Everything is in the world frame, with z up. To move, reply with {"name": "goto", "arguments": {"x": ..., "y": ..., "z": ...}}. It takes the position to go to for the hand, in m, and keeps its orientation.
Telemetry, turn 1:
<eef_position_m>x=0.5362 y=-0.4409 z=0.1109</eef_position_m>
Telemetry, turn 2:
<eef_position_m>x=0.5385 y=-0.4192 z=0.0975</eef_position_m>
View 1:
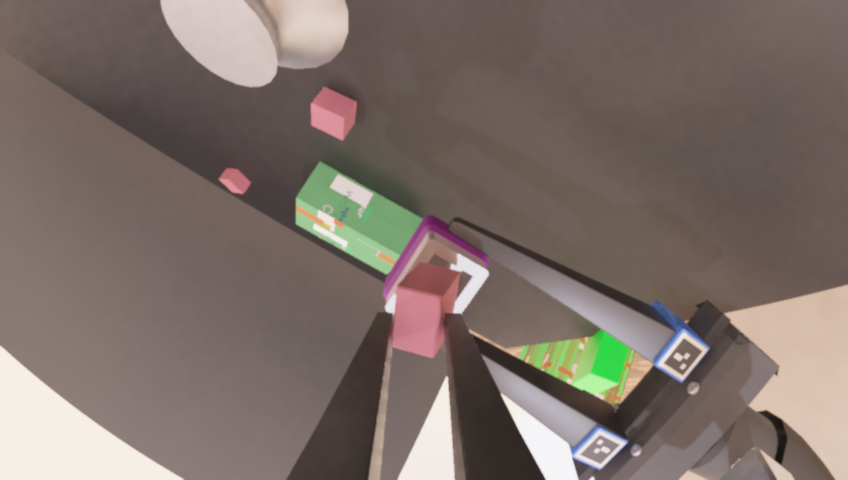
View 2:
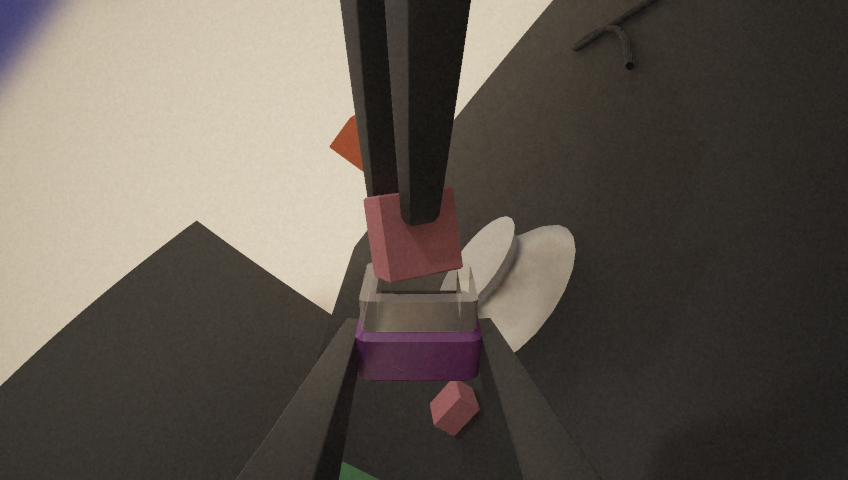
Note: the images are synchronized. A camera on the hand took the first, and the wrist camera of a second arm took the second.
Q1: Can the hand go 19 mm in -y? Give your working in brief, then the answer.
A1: Now at x=0.5385 y=-0.4192 z=0.0975
Move by x=0.0000 y=-0.0190 z=0.0000
x: 0.5385 + 0.0000 = 0.5385
y: -0.4192 - 0.0190 = -0.4382
z: 0.0975 + 0.0000 = 0.0975
Answer: {"name": "goto", "arguments": {"x": 0.5385, "y": -0.4382, "z": 0.0975}}
